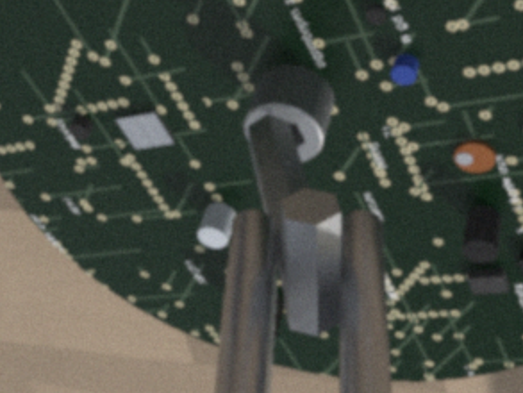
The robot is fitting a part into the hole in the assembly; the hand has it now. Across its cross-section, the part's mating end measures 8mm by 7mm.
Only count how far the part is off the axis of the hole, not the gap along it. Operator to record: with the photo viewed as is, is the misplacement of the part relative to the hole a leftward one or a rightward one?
Leftward
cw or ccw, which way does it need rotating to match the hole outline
ccw
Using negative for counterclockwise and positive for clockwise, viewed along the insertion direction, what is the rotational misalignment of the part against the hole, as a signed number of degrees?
+21°
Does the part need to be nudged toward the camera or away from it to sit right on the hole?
Away from it
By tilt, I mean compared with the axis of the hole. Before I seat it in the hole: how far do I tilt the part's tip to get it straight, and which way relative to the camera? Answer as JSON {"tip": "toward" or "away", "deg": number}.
{"tip": "toward", "deg": 19}
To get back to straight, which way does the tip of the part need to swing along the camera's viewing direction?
Toward the camera
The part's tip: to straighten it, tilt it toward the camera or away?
Toward, by 19°.
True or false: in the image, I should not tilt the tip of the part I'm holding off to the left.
True
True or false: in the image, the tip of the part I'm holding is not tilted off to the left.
False
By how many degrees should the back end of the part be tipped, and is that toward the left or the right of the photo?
18°, toward the left.
